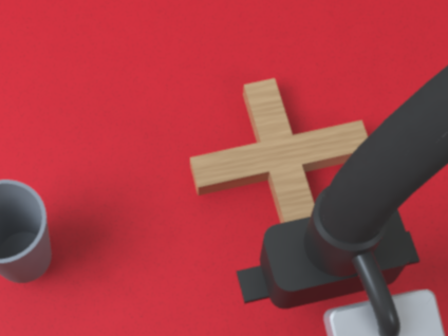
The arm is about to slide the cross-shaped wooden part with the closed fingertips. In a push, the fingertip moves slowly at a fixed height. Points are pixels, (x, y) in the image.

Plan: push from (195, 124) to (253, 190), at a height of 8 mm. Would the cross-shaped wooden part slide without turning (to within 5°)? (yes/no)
no
